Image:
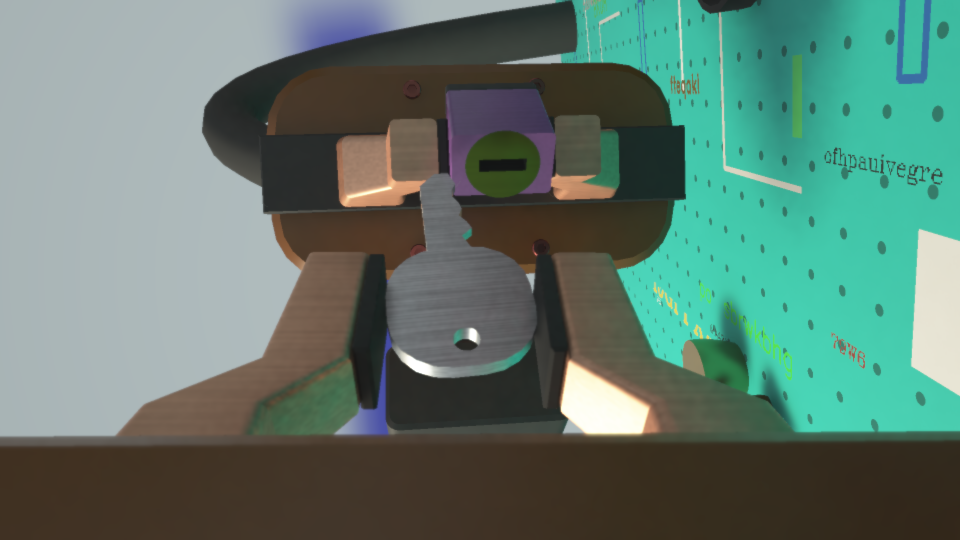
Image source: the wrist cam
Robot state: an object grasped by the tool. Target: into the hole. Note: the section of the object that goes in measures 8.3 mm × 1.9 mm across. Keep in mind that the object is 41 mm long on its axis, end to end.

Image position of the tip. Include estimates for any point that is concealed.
[440, 177]

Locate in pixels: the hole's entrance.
[502, 165]

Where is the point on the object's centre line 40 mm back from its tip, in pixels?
[469, 362]

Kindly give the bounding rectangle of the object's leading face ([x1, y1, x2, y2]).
[434, 173, 447, 181]

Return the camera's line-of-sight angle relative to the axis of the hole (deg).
30°

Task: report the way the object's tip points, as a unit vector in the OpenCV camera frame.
[-0.14, -0.76, 0.63]

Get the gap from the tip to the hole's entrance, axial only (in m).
0.0022 m

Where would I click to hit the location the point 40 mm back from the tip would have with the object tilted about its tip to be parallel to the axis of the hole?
[453, 328]

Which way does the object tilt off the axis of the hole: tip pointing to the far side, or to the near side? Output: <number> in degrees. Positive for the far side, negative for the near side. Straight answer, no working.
-11

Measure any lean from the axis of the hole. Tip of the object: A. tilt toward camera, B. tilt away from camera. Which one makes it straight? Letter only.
B

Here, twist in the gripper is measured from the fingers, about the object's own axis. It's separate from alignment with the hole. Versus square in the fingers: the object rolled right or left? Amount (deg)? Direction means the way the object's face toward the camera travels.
right, 1°

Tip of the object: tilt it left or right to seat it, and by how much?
Right by 2°

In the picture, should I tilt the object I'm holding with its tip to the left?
No
